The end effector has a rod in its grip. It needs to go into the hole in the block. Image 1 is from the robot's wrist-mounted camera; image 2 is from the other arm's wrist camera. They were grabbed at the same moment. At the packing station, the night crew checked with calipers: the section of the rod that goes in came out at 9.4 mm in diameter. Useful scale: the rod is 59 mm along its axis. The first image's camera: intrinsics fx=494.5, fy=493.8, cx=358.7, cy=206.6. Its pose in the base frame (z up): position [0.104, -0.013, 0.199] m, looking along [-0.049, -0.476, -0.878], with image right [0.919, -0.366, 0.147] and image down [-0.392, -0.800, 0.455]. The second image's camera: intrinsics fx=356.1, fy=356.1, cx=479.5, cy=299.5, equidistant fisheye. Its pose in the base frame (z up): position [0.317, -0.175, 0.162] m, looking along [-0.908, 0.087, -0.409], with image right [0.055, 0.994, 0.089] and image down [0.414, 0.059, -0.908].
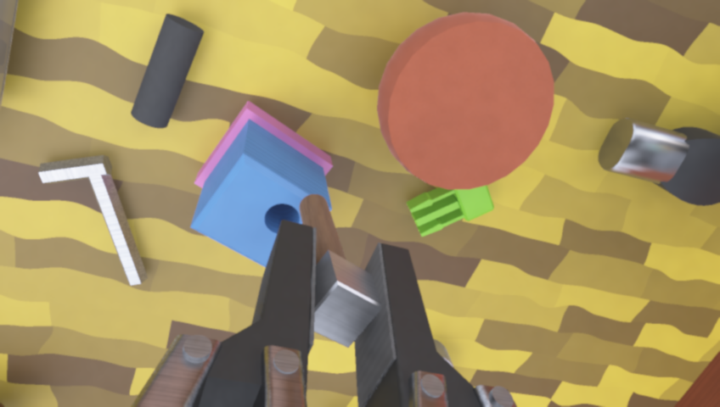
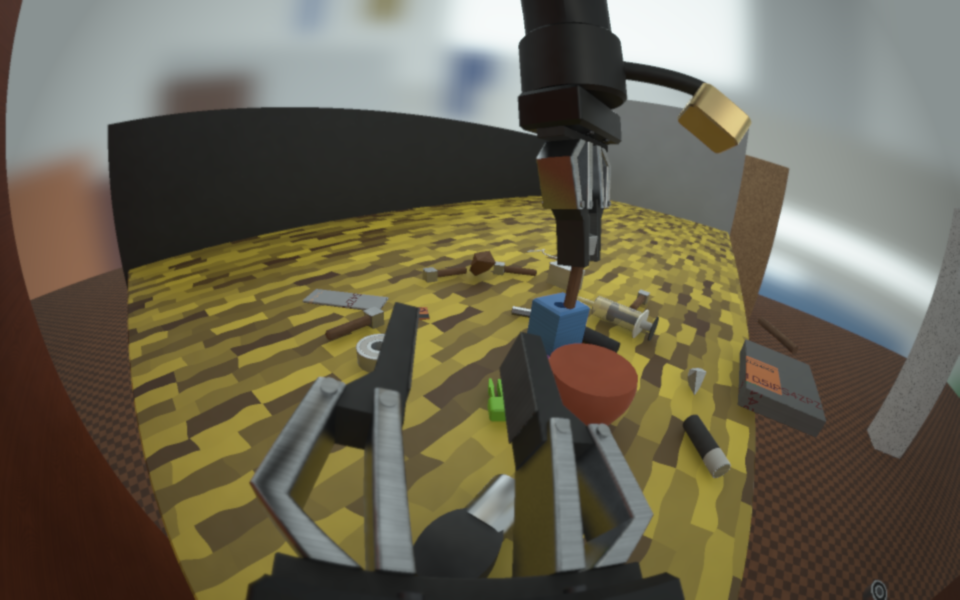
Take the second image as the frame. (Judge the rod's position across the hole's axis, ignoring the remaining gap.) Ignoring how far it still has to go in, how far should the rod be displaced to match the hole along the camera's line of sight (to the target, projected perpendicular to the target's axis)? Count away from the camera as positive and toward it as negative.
+10.6 mm

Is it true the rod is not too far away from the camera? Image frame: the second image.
Yes

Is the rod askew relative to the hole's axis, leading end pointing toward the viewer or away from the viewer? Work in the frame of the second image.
away

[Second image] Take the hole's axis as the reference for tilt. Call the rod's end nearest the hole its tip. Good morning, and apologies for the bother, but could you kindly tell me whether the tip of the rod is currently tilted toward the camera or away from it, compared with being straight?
Away

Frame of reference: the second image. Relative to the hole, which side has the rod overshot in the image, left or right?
Right

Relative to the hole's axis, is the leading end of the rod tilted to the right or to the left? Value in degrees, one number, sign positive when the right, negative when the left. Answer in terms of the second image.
-1
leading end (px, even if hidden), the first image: (313, 204)
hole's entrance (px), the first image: (282, 219)
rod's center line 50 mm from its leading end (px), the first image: (337, 294)
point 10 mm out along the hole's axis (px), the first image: (282, 234)
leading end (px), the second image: (568, 307)
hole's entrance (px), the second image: (561, 304)
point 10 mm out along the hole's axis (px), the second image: (563, 293)
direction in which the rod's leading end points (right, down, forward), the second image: [-0.09, 0.88, 0.46]
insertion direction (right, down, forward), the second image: [-0.09, 0.91, 0.41]
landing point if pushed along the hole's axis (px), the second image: (567, 311)
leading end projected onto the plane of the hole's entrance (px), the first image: (312, 199)
